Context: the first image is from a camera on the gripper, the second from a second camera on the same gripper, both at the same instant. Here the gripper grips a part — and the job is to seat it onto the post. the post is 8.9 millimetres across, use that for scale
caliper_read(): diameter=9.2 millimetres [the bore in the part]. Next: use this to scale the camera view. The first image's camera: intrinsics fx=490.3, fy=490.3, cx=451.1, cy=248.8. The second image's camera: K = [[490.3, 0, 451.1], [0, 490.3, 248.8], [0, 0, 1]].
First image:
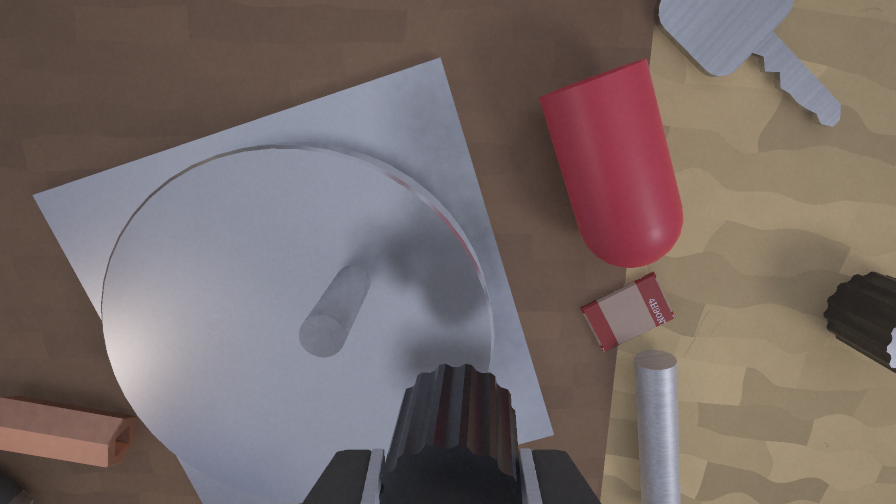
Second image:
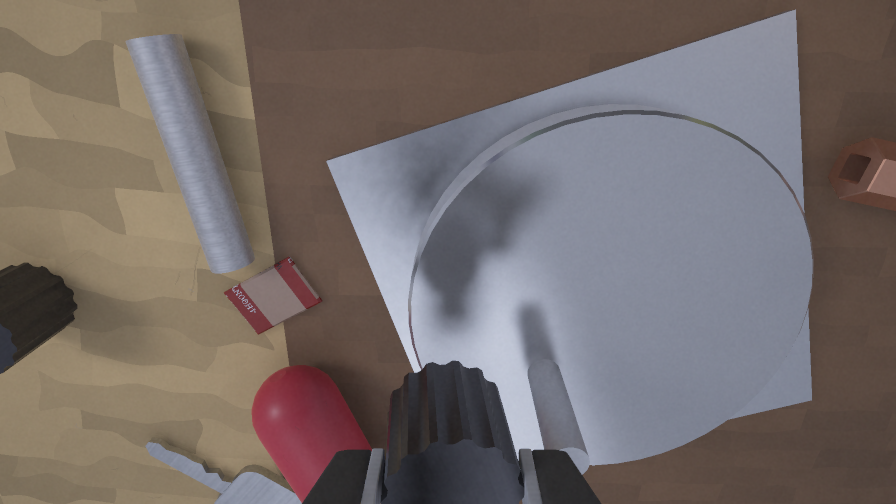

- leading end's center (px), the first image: [457, 412]
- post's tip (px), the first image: [321, 336]
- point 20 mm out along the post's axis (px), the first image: [288, 394]
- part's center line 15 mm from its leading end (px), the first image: [452, 469]
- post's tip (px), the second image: [568, 463]
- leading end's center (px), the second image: [445, 410]
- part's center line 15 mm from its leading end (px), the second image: [450, 466]
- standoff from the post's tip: 1.7 mm
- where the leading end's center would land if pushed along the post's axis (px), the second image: [445, 404]
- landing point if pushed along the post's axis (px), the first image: [457, 407]
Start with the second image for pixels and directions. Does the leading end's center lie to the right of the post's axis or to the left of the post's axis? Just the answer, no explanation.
left
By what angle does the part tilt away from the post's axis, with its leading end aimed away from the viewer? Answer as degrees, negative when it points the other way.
3
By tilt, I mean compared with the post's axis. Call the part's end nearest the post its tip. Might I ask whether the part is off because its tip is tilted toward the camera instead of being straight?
No
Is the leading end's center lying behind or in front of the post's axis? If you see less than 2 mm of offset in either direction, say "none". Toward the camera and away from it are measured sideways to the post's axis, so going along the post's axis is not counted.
in front
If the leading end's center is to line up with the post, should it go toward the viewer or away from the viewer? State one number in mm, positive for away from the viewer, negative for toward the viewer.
19.5
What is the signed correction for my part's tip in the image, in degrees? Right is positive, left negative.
5°
